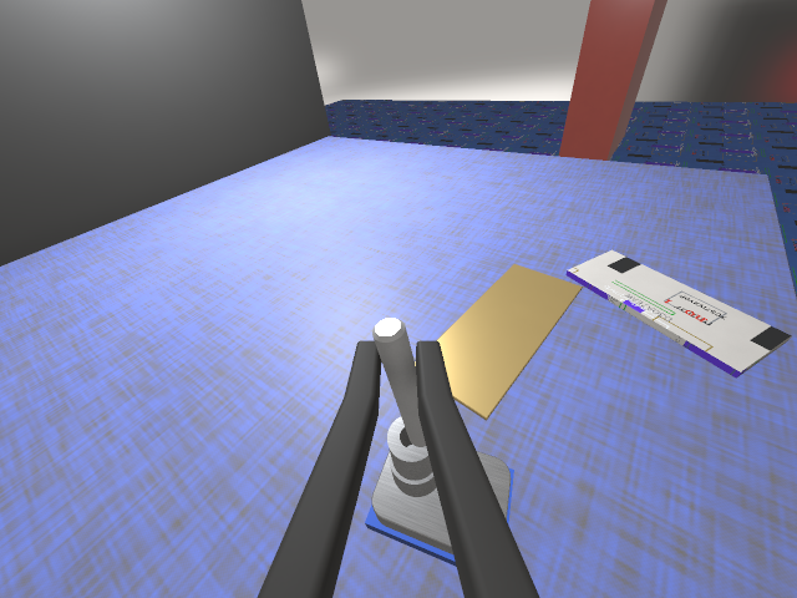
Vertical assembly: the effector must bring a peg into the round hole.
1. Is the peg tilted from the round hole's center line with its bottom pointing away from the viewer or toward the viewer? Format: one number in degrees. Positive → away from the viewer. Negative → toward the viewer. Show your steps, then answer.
If it were straight, the peg would be seen about 27° from end-on
It's seen about 28° from end-on
Its tail end leans 28 - 27 = 1° away from the viewer, so its bottom points toward the viewer
Answer: -1
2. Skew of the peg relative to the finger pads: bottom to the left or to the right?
right
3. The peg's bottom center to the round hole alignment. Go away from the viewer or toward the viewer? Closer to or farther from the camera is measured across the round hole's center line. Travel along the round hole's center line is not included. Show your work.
Bottom at (421, 436), round hole at (411, 436)
Gap along the axis ≈ 1.8 mm
Pushed straight in, it lands at (421, 438)
Its miss has a component of 3.3 px toward the viewer
Scale that way ≈ 1.86 px/mm
Offset = 3.3 / 1.86 = 1.8 mm
Answer: away
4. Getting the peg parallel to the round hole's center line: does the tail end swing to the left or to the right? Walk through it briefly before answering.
Bottom at (421, 436)
50 mm back along its center line: (403, 378)
If it were straight, that would be at (414, 378)
The difference has a component of 10.7 px to the left
At about 2.37 px/mm, that's 10.7 / 2.37 = 4.5 mm
Its tail end leans asin(4.5 / 50) = 5° that way, so its bottom points to the right
Answer: right
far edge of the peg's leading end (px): (420, 428)
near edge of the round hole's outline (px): (413, 448)
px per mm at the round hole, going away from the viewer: 1.8
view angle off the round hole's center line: 27°
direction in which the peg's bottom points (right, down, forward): [0.20, 0.76, 0.62]
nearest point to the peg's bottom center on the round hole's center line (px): (411, 434)
